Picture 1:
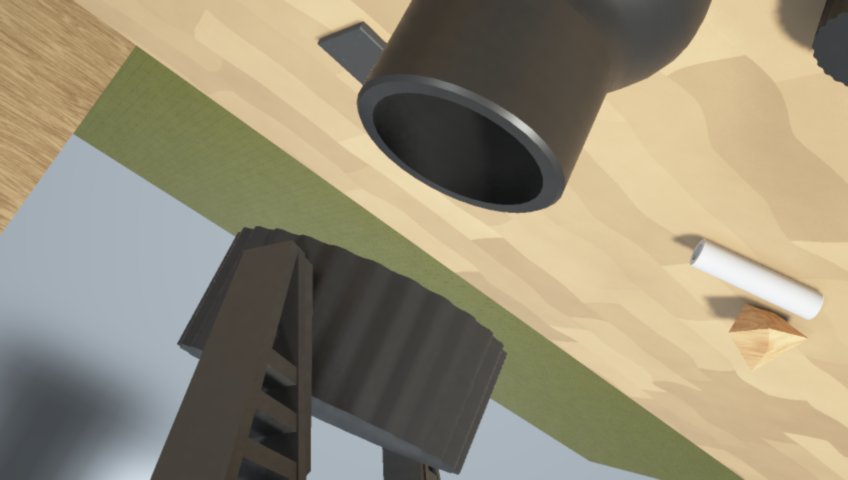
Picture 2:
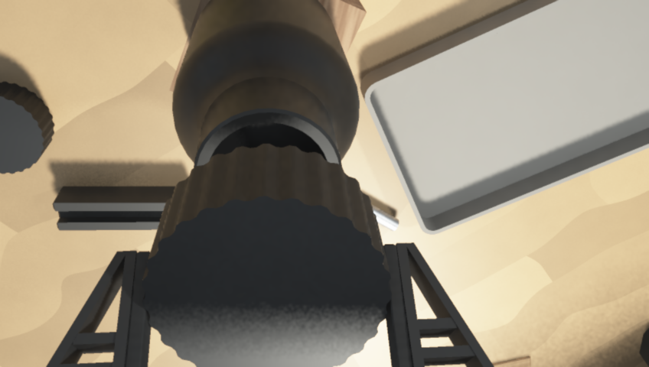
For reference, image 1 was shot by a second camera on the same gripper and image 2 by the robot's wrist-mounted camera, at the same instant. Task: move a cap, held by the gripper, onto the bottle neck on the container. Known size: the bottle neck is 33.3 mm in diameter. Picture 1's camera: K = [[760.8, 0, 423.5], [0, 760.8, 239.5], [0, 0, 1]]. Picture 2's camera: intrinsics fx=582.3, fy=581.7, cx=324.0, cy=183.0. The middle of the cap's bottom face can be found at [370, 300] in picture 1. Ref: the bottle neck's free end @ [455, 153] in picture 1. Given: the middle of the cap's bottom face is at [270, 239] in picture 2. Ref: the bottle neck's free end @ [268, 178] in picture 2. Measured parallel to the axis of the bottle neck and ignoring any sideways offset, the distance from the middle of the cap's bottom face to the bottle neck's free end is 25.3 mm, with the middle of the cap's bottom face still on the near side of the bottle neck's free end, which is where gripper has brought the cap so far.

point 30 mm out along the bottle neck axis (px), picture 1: [364, 334]
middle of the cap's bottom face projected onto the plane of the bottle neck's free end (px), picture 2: [269, 172]
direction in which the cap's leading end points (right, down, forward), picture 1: [0.40, -0.87, 0.31]
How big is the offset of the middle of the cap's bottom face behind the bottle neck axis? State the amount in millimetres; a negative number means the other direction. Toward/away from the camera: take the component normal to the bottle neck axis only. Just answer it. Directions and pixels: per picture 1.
+0.7
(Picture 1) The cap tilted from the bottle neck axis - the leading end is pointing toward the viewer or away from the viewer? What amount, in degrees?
1° toward
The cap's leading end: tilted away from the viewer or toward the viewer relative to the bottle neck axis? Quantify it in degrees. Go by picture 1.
1° toward
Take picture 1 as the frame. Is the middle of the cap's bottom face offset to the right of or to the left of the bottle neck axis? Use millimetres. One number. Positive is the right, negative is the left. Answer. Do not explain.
-1.3
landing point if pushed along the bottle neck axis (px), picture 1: [446, 150]
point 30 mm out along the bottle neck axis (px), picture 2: [270, 261]
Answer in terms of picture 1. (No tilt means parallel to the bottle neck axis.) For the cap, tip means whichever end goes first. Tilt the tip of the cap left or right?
Right
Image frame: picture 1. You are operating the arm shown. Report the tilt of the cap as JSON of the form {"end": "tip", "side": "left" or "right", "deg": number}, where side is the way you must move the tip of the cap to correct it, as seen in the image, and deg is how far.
{"end": "tip", "side": "right", "deg": 2}
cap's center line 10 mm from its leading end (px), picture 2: [269, 275]
